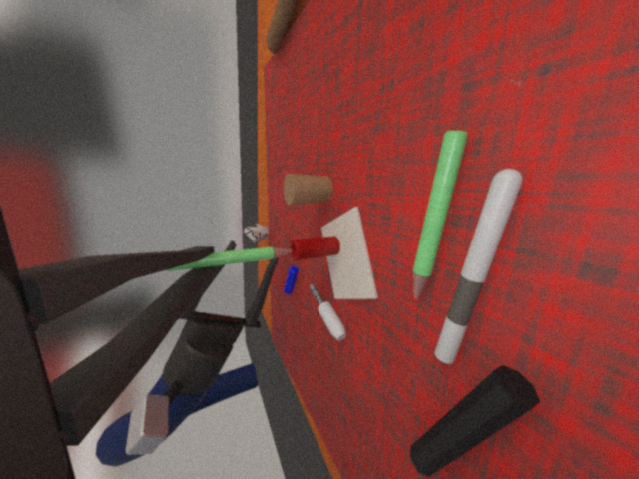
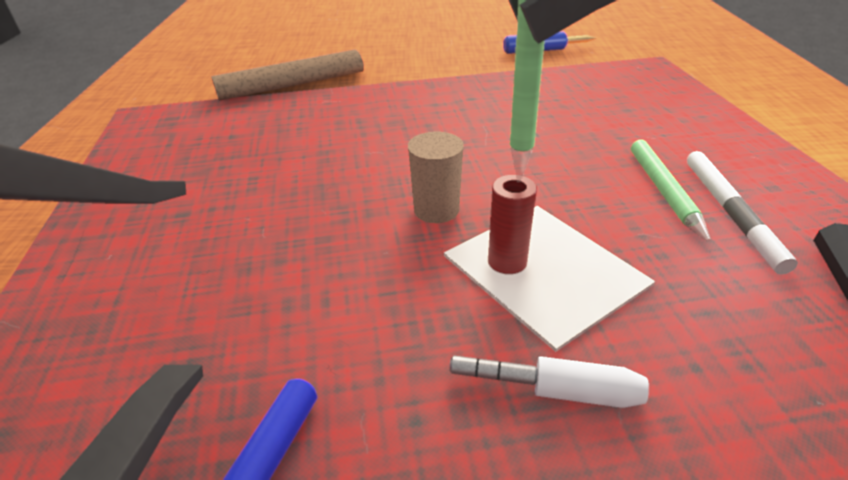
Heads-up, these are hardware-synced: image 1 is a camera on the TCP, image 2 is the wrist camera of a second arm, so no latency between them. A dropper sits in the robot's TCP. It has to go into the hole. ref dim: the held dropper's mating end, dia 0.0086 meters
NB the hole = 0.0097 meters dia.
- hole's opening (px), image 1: (293, 250)
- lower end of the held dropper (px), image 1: (291, 251)
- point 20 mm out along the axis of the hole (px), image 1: (269, 253)
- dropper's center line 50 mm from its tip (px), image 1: (224, 258)
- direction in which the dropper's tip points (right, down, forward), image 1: [0.89, -0.08, 0.44]
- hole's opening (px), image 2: (514, 186)
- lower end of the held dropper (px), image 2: (519, 180)
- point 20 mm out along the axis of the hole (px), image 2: (519, 140)
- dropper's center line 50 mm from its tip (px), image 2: (529, 53)
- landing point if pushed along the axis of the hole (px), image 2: (518, 185)
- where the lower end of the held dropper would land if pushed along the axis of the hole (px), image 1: (294, 250)

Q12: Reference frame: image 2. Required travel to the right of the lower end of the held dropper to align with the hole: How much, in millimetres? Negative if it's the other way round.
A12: -1.5

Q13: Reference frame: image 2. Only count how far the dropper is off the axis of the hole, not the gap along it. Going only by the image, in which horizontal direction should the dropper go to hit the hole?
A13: Leftward

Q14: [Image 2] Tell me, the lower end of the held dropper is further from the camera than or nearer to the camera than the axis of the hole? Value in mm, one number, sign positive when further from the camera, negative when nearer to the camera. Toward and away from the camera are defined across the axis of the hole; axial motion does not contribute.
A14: 0.7
